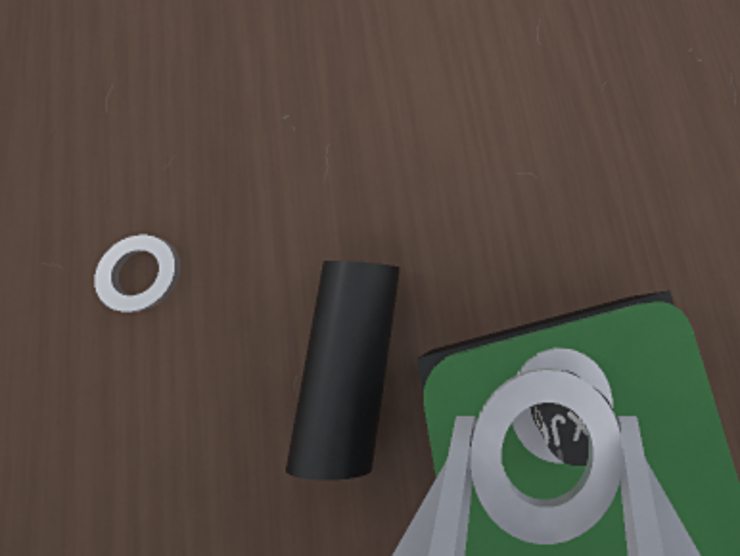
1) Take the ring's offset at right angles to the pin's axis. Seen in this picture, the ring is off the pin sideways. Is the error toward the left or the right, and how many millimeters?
Toward the left, 9.5 mm

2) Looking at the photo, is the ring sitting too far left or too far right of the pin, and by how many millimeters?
Too far left, 9.5 mm

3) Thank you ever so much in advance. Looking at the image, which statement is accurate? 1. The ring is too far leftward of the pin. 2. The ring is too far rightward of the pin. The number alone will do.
1

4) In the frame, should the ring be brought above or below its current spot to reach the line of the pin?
Above

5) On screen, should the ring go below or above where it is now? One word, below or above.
above

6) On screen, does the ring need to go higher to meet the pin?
Yes
